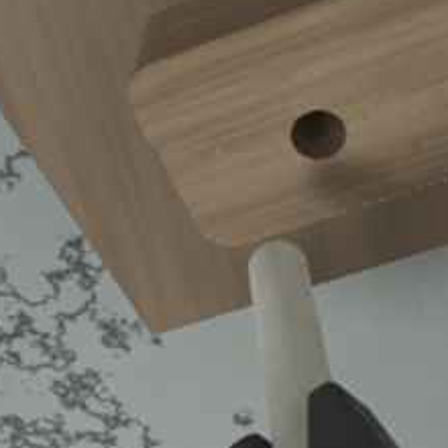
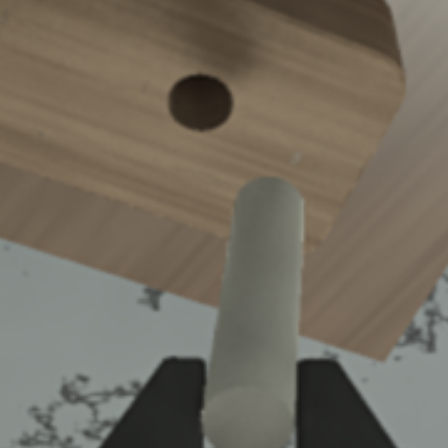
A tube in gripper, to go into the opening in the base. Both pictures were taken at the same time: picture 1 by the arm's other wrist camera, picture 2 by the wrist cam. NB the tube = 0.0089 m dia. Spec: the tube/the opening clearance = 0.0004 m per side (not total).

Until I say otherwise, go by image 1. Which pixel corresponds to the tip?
(276, 261)
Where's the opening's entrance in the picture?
(318, 135)
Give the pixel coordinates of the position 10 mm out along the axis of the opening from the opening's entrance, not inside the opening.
(320, 167)
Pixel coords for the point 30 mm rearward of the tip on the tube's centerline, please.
(302, 410)
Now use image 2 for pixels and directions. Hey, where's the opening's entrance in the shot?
(200, 103)
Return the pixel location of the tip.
(269, 204)
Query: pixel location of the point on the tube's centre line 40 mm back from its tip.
(249, 405)
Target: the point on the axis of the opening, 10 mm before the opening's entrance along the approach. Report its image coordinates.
(197, 139)
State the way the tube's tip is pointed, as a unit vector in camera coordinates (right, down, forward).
[0.06, -0.49, 0.87]
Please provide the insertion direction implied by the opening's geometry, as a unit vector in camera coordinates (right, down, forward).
[0.01, -0.58, 0.82]
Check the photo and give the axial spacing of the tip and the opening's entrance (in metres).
0.0253 m
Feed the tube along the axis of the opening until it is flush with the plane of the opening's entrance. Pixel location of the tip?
(269, 103)
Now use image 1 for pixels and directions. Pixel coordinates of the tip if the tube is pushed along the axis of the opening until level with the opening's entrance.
(276, 170)
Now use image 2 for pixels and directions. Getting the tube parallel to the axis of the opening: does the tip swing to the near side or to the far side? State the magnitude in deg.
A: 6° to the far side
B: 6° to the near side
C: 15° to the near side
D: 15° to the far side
B
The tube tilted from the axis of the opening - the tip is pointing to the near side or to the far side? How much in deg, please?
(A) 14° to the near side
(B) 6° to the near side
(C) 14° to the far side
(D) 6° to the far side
D
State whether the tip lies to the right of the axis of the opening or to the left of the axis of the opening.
Right
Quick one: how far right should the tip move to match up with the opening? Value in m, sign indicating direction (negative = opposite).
-0.0100
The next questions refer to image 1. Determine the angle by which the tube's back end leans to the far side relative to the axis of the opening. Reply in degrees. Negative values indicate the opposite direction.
2
